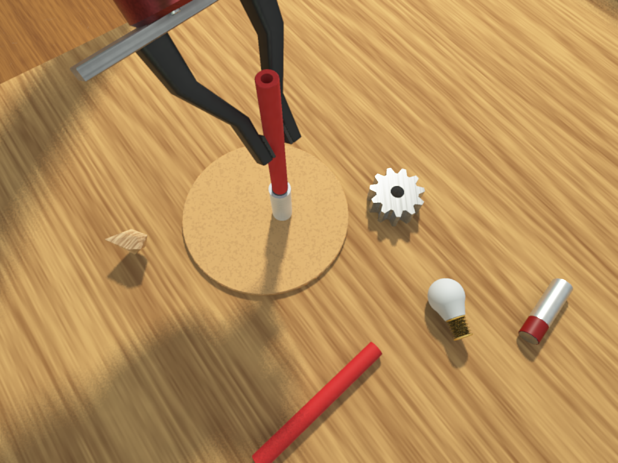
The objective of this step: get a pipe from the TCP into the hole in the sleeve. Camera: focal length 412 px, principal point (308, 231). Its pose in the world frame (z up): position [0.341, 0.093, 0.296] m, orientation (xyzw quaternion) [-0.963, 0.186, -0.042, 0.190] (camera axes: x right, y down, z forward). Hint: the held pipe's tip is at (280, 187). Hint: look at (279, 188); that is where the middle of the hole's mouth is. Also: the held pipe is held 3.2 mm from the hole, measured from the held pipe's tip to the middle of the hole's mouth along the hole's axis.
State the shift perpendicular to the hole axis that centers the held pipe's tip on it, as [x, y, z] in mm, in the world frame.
[-0.1, 0.7, 0.0]
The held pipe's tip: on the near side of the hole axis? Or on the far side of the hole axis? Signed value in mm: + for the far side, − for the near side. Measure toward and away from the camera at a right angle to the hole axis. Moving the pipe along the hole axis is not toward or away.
-1
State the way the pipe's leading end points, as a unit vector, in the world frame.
[0.01, 0.01, -1.00]
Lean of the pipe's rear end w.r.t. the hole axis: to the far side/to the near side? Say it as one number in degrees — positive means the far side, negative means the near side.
-1
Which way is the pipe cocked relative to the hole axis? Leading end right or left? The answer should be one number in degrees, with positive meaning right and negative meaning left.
0
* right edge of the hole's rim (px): (287, 187)
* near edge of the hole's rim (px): (280, 196)
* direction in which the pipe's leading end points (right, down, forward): [-0.01, 0.37, 0.93]
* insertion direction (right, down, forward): [-0.01, 0.38, 0.92]
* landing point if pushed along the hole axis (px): (280, 189)
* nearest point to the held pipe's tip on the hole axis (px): (279, 186)
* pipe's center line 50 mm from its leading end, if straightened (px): (275, 145)
